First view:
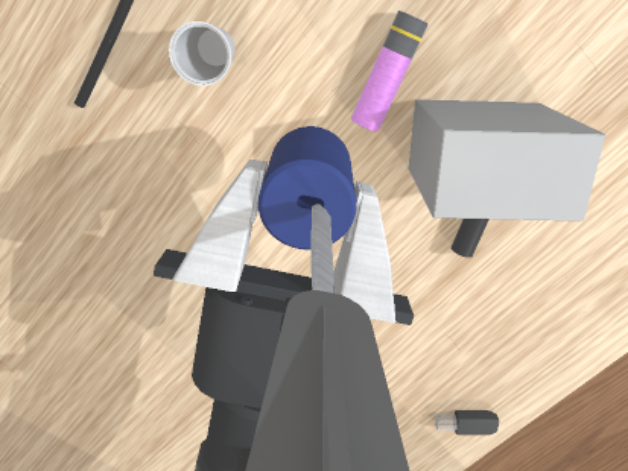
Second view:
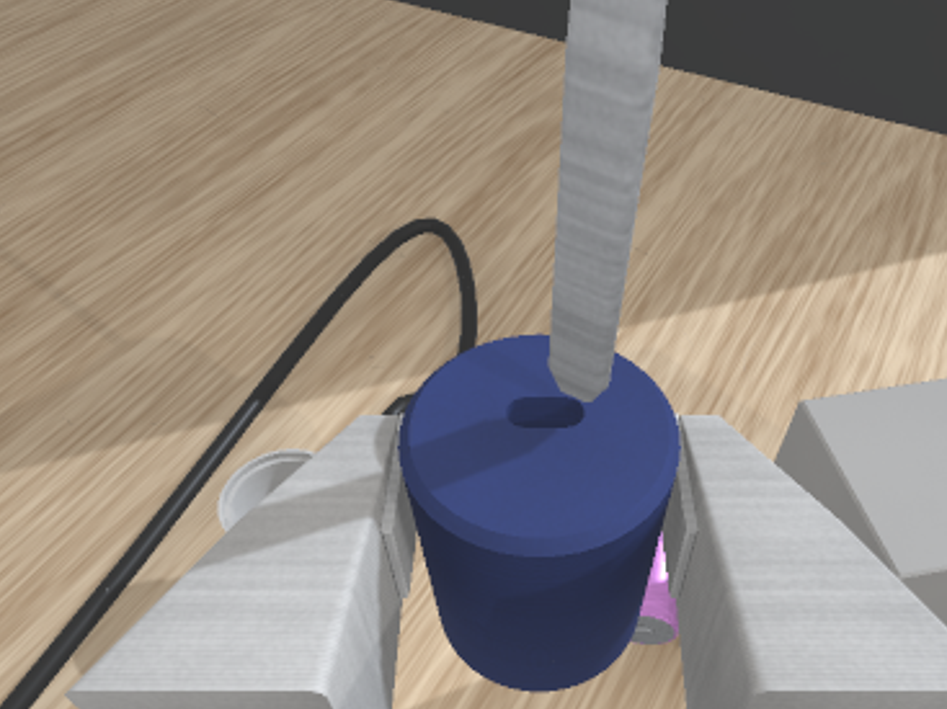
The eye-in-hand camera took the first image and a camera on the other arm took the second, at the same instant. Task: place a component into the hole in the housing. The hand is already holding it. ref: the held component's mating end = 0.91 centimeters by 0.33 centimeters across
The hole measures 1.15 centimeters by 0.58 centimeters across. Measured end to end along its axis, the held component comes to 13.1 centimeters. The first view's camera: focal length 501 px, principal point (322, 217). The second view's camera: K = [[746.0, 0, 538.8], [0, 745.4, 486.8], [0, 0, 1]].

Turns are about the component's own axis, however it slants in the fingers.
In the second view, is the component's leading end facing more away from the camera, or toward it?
Away
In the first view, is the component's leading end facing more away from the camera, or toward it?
Away
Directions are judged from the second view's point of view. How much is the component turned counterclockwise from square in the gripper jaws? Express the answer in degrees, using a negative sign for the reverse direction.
-30.5
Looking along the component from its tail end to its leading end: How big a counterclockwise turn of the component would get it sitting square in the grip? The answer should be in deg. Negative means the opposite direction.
+30.5
